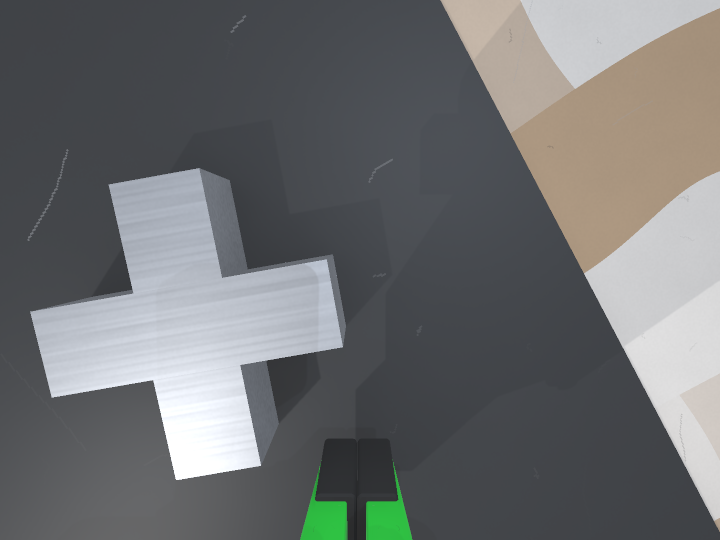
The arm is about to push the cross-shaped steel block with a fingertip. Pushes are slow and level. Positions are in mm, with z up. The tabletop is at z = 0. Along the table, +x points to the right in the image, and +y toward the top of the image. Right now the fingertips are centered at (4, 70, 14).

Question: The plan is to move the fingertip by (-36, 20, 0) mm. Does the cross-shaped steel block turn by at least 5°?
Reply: Yes

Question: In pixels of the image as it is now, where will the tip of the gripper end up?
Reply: (224, 413)
